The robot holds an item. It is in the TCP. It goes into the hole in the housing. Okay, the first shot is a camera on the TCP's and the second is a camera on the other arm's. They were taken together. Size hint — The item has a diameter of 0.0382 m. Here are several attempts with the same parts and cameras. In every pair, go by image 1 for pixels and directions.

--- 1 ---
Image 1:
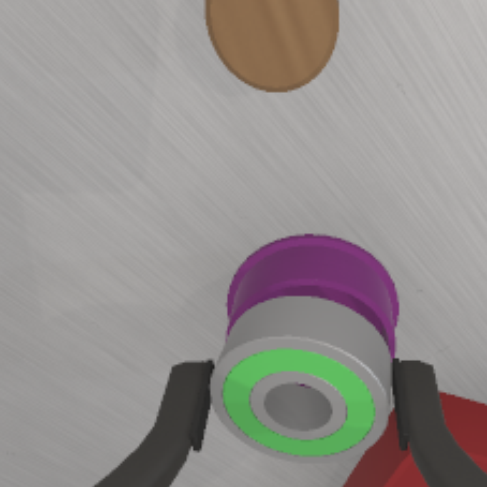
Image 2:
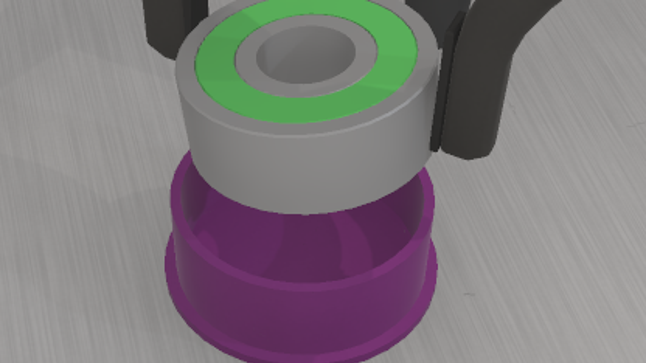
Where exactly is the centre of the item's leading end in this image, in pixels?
[308, 364]

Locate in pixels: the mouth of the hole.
[311, 350]

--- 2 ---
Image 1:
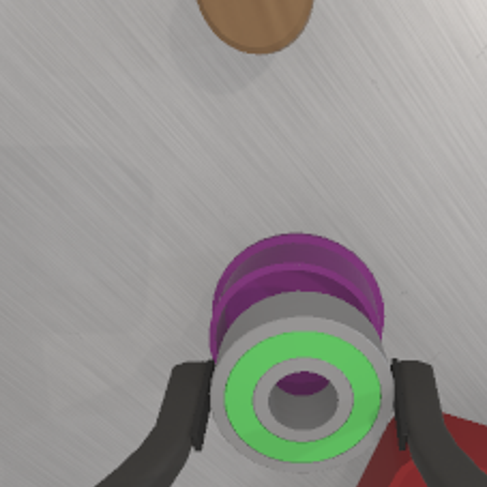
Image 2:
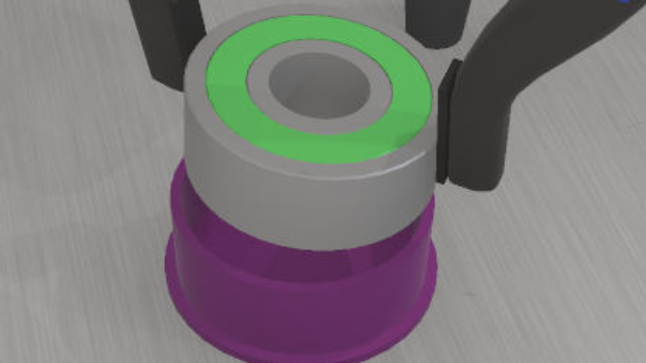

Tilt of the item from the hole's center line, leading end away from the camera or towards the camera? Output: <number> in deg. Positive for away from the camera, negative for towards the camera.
1

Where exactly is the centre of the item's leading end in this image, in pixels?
[302, 369]

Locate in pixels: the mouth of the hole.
[295, 345]

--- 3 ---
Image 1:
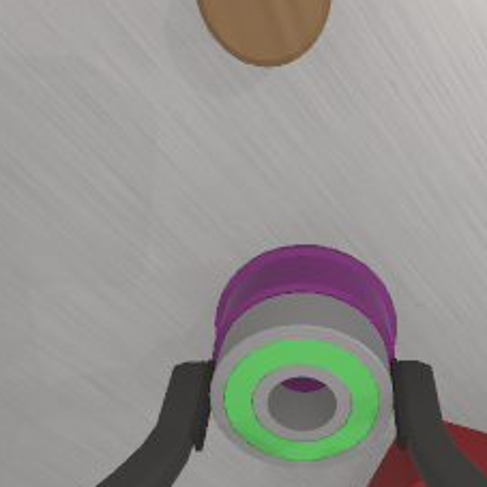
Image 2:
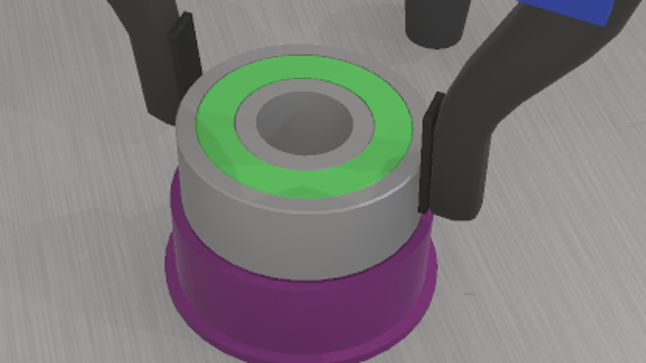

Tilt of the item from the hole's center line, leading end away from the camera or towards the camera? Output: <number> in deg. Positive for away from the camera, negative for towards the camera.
0

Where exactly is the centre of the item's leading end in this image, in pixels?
[304, 367]

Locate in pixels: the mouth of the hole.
[304, 366]

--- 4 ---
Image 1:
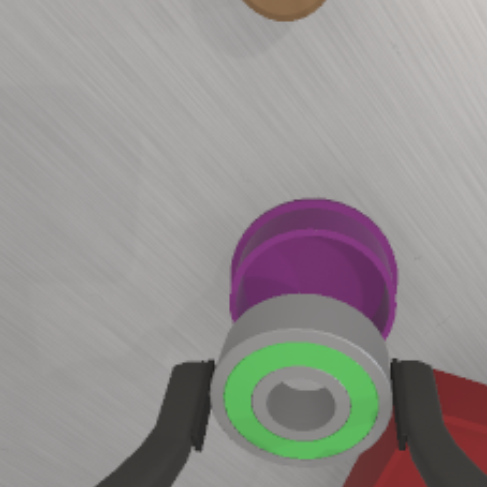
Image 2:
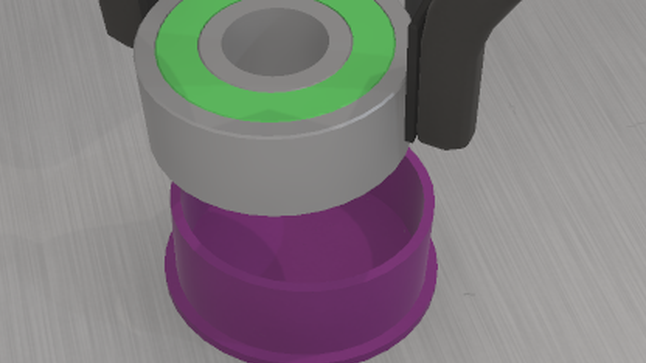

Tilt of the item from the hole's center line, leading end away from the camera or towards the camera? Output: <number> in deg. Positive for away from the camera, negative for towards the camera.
-2

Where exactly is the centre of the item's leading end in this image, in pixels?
[305, 366]

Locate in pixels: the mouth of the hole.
[313, 309]

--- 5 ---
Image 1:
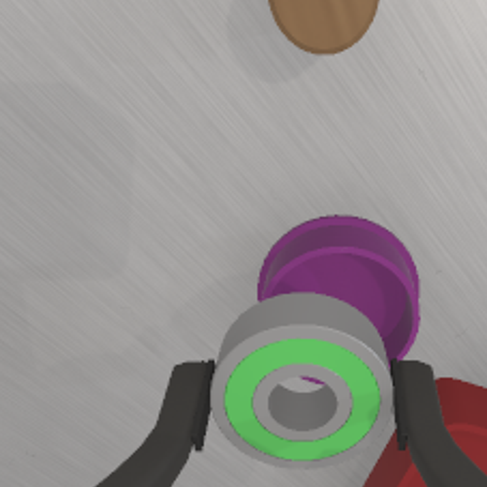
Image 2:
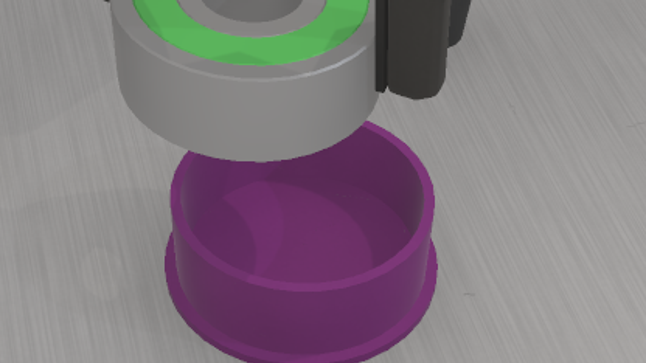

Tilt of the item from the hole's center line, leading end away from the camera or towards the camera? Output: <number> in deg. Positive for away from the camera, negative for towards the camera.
0

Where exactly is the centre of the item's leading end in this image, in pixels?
[303, 367]

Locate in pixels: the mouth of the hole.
[339, 322]

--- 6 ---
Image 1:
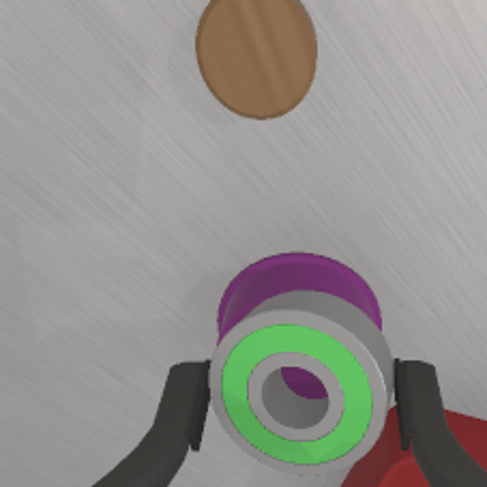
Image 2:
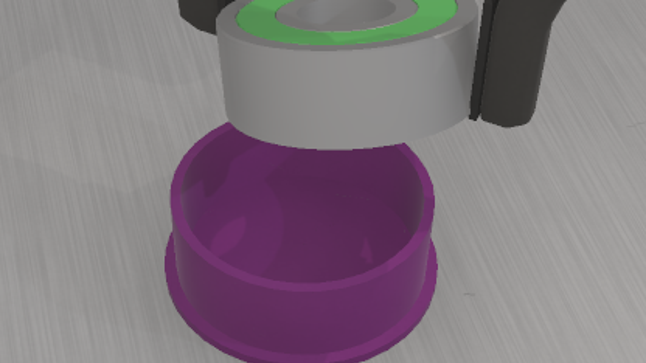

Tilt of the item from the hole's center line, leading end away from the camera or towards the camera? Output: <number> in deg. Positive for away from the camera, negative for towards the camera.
15

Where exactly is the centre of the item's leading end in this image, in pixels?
[310, 371]

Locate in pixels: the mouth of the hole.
[297, 362]
